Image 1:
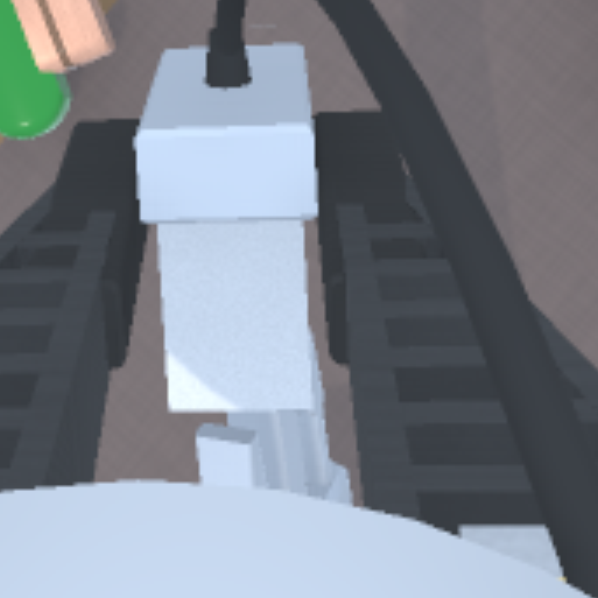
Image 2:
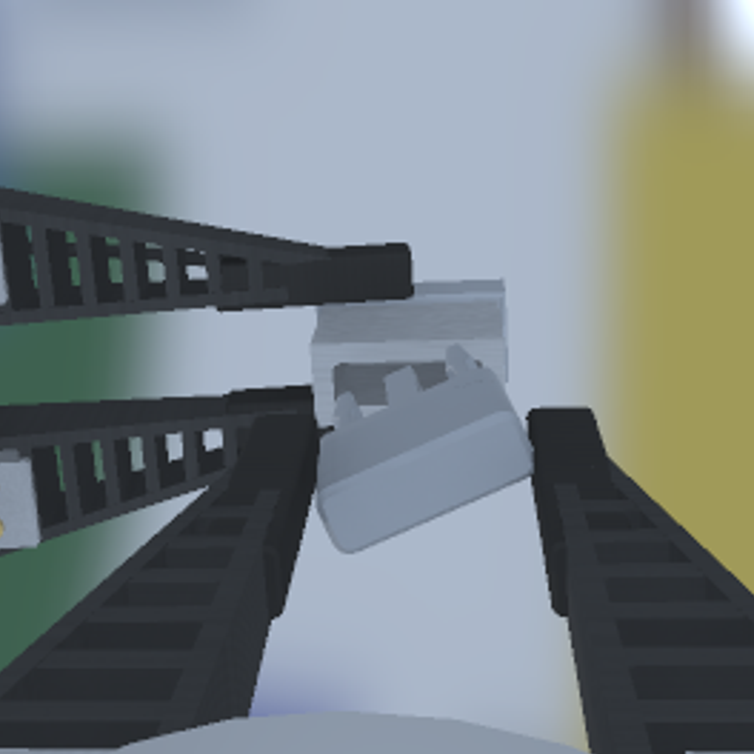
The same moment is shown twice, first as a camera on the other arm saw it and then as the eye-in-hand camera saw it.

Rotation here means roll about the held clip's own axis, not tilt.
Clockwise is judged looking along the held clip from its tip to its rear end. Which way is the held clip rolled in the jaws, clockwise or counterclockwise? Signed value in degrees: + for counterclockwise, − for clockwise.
-21.1
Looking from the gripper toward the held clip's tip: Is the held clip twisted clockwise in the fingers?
No
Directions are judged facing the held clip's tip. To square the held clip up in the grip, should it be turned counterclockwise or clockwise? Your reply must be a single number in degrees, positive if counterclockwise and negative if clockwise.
21.1
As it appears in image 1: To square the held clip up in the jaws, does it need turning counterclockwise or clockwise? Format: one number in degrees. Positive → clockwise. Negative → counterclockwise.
-21.1
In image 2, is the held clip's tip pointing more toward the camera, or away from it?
Away
